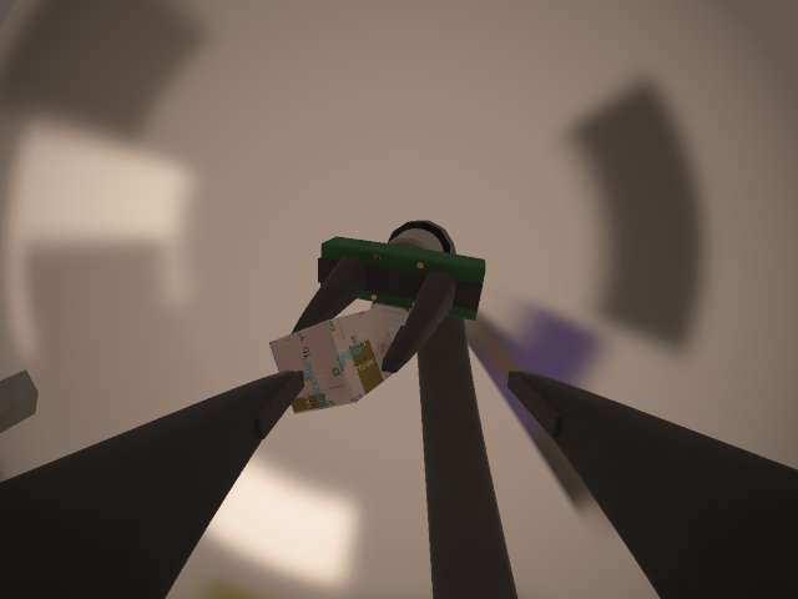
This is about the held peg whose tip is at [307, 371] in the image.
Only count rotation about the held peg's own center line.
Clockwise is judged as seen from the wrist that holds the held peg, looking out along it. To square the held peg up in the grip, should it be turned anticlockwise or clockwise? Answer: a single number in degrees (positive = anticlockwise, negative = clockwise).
29.8

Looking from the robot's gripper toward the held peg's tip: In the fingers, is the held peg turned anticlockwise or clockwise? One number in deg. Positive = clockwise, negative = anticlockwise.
29.8

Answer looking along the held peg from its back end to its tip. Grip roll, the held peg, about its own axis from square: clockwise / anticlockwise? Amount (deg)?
Clockwise, 29.8 degrees

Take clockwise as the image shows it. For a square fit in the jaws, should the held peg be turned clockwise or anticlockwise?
Clockwise
